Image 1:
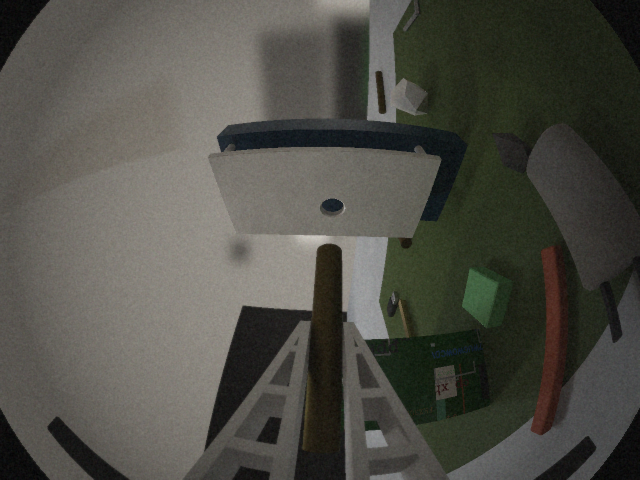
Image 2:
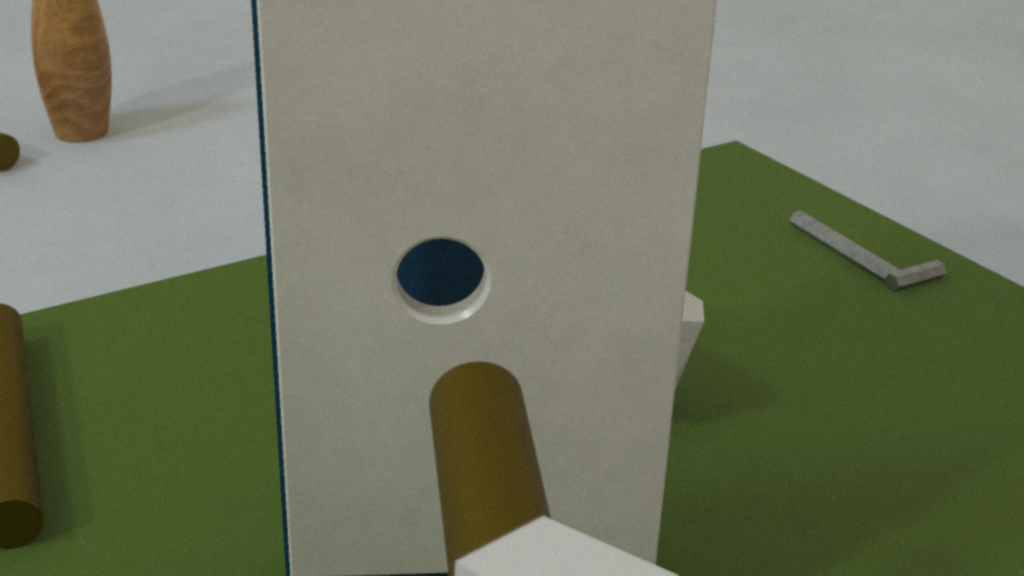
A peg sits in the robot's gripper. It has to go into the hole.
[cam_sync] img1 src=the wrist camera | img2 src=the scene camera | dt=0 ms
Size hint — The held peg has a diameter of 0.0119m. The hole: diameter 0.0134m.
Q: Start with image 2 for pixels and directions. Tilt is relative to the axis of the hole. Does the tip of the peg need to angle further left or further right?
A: Further right
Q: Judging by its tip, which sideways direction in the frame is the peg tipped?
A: Left
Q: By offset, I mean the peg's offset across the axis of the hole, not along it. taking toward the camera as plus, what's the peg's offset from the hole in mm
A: +1.0 mm
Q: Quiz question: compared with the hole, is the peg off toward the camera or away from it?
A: Toward it
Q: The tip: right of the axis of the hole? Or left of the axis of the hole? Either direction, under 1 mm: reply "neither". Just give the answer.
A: Right
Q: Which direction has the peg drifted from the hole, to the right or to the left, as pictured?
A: It has drifted to the right.
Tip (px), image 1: (329, 251)
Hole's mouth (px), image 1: (332, 208)
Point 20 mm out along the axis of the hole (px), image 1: (332, 233)
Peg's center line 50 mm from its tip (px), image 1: (325, 361)
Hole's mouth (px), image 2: (441, 281)
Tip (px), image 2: (476, 401)
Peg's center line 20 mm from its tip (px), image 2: (492, 499)
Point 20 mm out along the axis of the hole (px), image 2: (446, 351)
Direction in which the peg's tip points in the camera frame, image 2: [-0.12, -0.48, 0.87]
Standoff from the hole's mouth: 34.2 mm
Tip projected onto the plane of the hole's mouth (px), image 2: (462, 273)
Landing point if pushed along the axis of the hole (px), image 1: (330, 204)
